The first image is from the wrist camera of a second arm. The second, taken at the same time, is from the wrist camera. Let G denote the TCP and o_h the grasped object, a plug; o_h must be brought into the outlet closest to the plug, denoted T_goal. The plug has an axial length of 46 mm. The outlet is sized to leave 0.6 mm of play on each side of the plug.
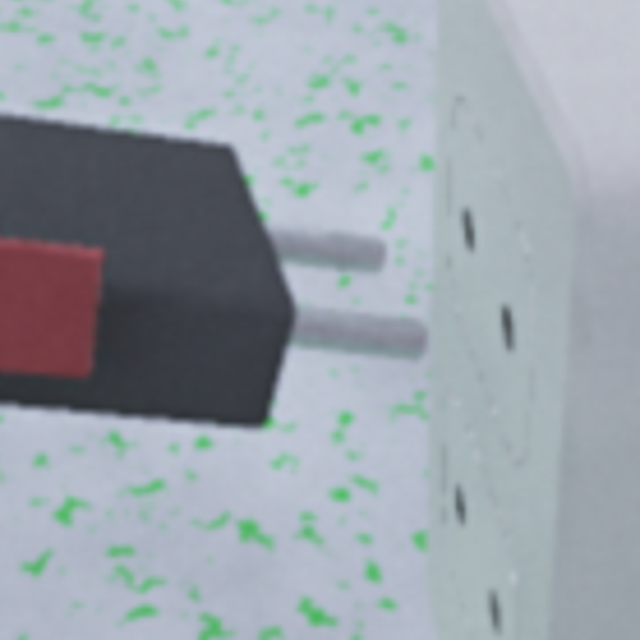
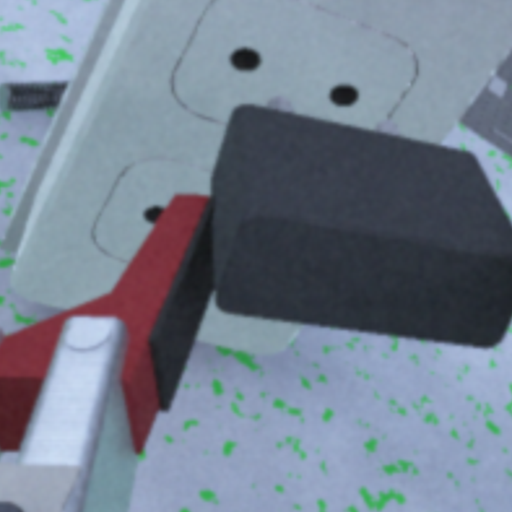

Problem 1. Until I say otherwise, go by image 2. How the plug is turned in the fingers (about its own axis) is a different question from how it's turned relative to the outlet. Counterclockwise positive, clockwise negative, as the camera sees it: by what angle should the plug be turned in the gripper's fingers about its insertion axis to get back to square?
20°

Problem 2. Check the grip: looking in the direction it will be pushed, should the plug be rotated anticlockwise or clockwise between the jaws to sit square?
It should be rotated anticlockwise between the jaws.

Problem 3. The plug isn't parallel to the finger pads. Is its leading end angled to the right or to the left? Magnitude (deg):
15° left

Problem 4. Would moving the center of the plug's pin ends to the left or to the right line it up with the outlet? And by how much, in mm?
6.4 mm left

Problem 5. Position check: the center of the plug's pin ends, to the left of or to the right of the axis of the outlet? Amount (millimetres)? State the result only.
6.4 mm right

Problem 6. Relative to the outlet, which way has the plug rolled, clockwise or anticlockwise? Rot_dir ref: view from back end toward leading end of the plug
Anticlockwise

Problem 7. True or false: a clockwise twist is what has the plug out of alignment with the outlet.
False

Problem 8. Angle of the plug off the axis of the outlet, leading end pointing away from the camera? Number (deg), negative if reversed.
+14

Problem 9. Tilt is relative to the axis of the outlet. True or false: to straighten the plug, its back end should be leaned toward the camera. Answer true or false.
false

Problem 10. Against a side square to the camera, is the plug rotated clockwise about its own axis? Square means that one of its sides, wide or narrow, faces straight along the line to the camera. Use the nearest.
Yes

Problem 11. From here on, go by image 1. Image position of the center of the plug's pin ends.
[401, 296]

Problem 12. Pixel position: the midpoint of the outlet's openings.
[487, 277]

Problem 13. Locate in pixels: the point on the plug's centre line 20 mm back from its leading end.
[223, 276]

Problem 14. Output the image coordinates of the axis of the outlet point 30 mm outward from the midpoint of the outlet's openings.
[222, 307]

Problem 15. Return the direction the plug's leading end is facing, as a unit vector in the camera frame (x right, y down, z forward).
[0.95, 0.12, 0.30]

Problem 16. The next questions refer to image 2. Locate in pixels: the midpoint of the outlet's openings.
[296, 78]

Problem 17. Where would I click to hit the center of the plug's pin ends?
[333, 118]

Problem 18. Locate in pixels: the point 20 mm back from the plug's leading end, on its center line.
[350, 179]

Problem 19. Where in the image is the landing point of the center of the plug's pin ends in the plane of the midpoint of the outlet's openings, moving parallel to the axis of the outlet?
[332, 77]

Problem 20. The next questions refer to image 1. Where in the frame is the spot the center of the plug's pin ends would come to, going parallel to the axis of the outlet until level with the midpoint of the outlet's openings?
[500, 285]
